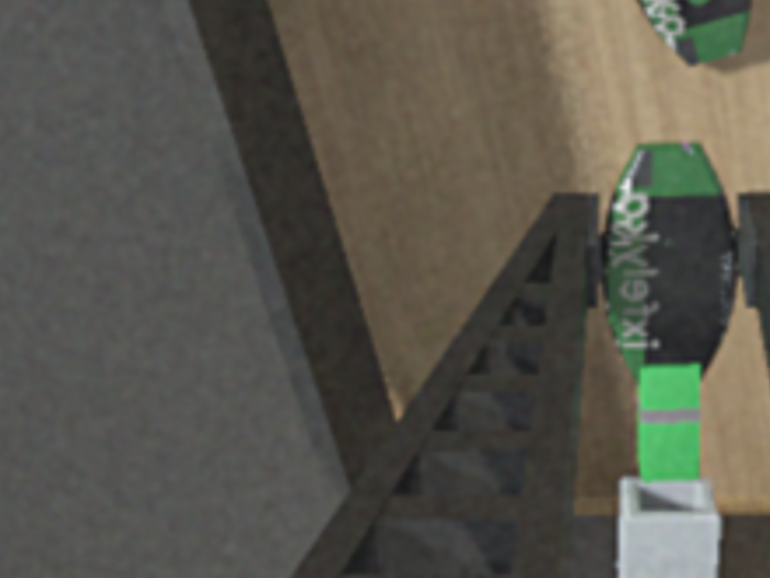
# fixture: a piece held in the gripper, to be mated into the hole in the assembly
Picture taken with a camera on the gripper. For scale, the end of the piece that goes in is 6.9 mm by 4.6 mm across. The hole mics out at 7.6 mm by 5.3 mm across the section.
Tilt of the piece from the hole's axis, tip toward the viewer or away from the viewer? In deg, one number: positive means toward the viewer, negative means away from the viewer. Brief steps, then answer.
If it were straight, the piece would be seen about 57° from end-on
It's seen about 58° from end-on
Its back end leans 58 - 57 = 1° away from the viewer, so its tip points toward the viewer
=> 1
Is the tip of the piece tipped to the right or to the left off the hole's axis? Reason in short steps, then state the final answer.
Tip at (669, 472)
30 mm back along its center line: (669, 245)
If it were straight, that would be at (681, 248)
The difference has a component of 12.0 px to the left
At about 8.76 px/mm, that's 12.0 / 8.76 = 1.4 mm
Its back end leans asin(1.4 / 30) = 3° that way, so its tip points to the right
=> Right
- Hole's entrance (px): (669, 496)
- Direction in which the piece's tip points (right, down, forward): [0.01, 0.93, 0.37]
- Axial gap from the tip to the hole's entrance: 2.3 mm
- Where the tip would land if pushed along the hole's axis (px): (668, 487)
